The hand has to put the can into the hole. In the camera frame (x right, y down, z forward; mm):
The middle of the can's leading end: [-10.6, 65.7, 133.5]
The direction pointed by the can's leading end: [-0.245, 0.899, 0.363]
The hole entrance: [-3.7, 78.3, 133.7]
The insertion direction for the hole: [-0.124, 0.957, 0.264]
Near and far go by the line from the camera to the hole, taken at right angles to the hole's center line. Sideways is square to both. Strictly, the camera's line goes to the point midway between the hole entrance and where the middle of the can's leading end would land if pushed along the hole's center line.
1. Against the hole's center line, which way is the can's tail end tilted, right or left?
right

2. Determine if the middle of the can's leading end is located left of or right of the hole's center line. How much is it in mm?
left, 9 mm

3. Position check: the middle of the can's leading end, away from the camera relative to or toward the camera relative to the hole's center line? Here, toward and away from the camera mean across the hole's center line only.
away

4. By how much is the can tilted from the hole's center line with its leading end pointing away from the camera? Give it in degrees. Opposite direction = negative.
6
